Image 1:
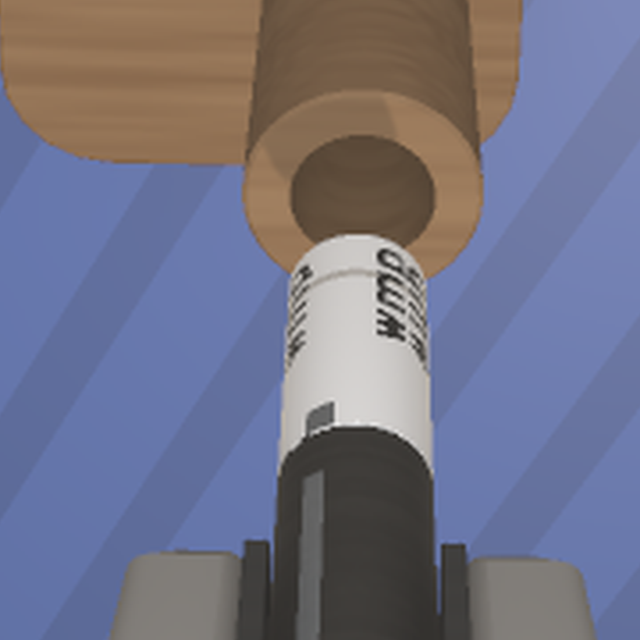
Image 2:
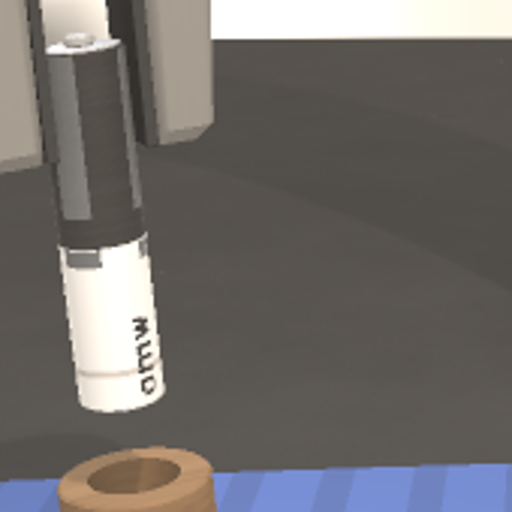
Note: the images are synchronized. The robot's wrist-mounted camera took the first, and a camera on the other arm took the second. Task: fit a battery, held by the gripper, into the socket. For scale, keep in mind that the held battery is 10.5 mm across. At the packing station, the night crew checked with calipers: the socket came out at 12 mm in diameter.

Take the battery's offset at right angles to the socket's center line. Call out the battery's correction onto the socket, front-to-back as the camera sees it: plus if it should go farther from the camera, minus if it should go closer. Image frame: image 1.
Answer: -1 mm
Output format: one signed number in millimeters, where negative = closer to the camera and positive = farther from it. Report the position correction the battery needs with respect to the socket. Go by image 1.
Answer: -1
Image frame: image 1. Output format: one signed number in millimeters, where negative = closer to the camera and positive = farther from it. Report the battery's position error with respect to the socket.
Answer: 1
